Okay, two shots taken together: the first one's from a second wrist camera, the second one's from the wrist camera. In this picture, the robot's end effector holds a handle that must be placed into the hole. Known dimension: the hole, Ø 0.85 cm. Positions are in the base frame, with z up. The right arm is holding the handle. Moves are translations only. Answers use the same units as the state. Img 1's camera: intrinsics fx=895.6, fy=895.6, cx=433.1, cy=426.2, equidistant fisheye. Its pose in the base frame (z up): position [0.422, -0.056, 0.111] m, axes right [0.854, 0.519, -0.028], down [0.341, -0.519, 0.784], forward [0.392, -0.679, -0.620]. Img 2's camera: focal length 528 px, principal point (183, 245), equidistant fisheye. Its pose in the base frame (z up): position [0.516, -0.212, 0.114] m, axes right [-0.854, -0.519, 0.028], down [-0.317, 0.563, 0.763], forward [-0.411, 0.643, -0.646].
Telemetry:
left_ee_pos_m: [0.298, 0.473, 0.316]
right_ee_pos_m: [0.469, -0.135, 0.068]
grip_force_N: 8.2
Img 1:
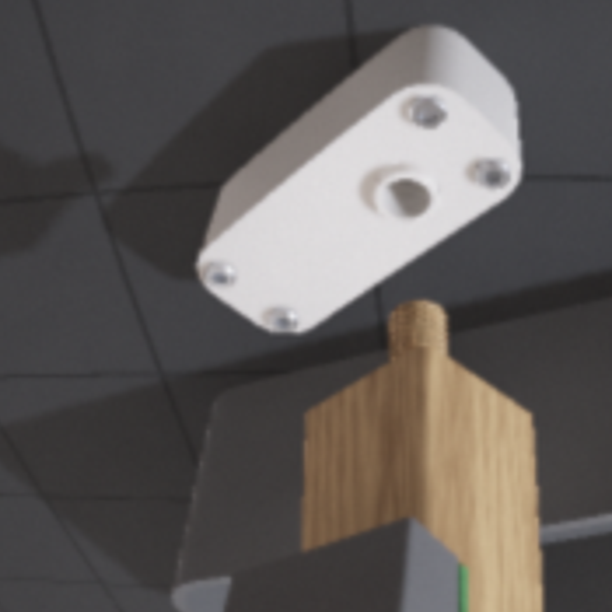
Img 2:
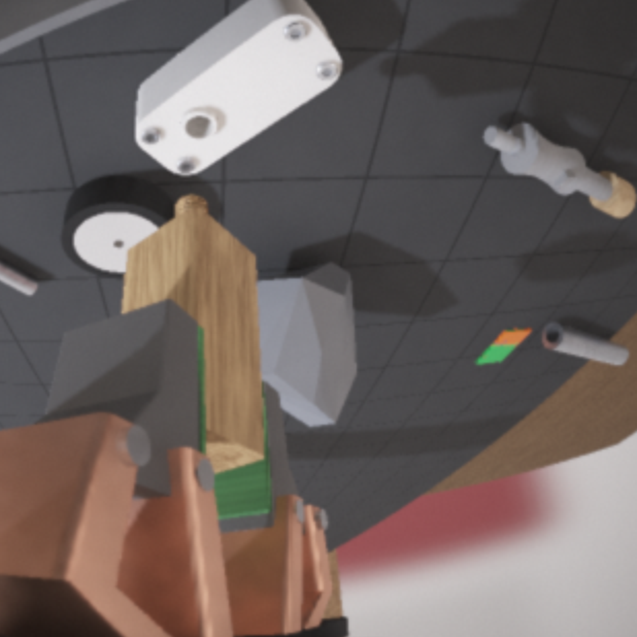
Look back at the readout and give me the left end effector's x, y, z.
[0.298, 0.473, 0.316]

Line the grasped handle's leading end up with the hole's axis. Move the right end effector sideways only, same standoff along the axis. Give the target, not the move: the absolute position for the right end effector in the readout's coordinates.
[0.467, -0.138, 0.068]
